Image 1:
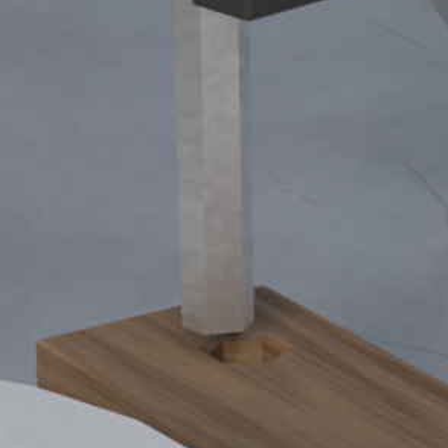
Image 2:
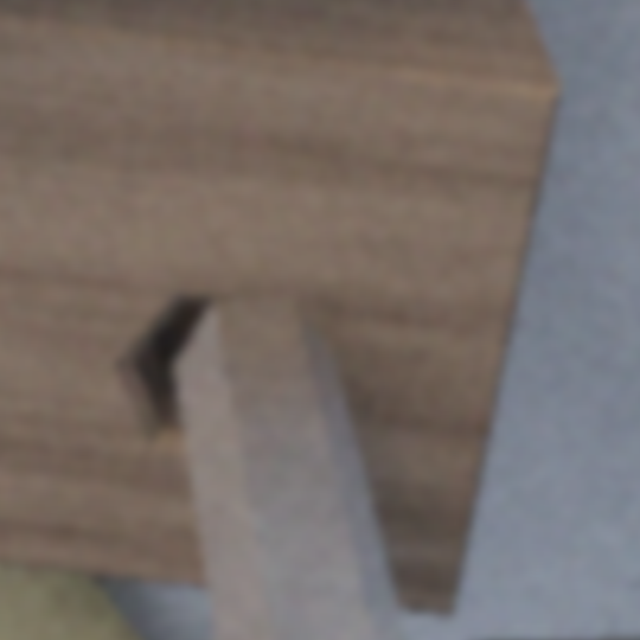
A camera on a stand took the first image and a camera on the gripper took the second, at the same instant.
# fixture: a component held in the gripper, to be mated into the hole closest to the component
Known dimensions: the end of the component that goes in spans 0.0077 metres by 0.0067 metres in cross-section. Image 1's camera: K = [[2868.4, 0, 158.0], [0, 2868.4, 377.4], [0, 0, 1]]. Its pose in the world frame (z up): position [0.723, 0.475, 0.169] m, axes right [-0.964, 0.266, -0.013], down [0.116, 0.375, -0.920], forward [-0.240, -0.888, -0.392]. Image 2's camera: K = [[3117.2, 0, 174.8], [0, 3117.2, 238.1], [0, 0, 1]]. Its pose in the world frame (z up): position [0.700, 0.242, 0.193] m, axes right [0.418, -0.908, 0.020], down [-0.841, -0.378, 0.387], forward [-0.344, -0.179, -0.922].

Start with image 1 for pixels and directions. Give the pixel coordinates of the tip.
(218, 327)
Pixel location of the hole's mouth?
(244, 347)
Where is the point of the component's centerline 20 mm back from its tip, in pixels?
(214, 141)
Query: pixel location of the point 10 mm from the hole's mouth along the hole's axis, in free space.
(244, 257)
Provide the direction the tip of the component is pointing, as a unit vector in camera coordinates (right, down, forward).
[0.03, 0.94, 0.35]
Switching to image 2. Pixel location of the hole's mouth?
(214, 377)
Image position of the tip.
(254, 357)
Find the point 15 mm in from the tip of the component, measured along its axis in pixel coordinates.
(284, 508)
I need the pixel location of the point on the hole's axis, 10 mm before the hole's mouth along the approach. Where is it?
(221, 470)
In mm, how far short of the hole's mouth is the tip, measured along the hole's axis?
2.3 mm
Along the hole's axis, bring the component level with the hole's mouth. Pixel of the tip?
(252, 338)
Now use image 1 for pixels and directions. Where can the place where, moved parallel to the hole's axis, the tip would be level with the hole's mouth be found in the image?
(218, 347)
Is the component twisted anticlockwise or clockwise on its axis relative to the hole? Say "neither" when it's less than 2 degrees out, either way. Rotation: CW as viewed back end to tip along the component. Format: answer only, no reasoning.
Anticlockwise
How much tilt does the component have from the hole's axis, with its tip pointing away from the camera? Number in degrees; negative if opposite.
-3
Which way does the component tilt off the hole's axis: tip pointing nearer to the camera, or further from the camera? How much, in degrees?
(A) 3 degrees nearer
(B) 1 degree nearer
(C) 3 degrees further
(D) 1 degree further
A
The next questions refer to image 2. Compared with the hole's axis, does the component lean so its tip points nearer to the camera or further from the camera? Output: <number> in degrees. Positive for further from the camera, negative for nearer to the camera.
-1
